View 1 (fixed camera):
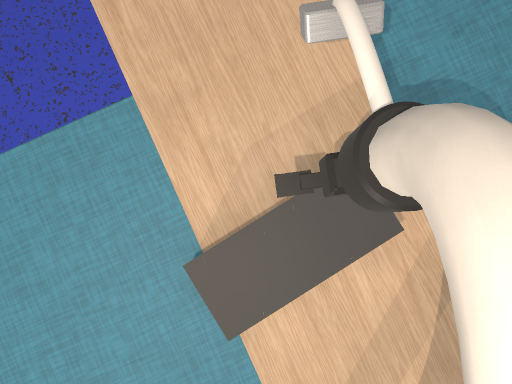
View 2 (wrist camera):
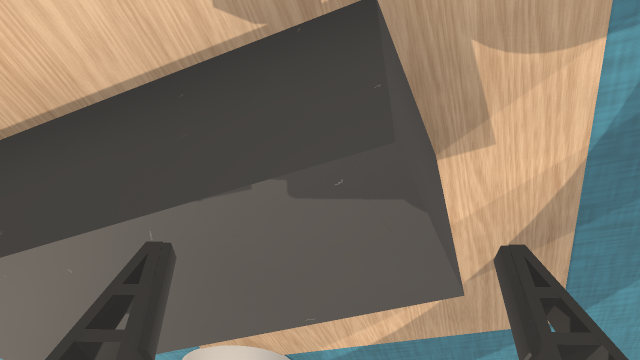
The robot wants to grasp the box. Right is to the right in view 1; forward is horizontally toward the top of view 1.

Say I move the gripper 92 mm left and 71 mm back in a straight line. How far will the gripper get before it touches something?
All the way
